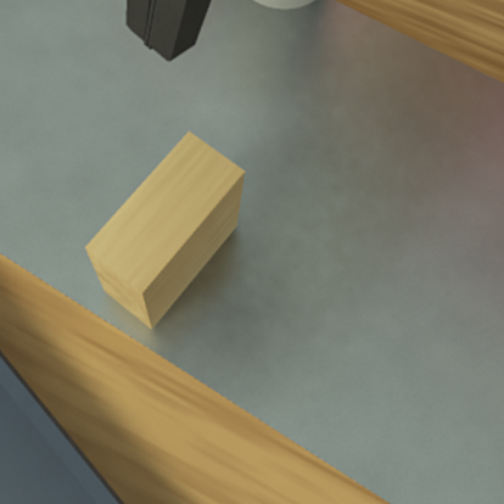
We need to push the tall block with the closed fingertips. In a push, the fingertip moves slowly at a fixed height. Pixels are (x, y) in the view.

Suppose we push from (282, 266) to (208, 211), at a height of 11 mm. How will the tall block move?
It slides, and turns counterclockwise by about 30° (seen from above).
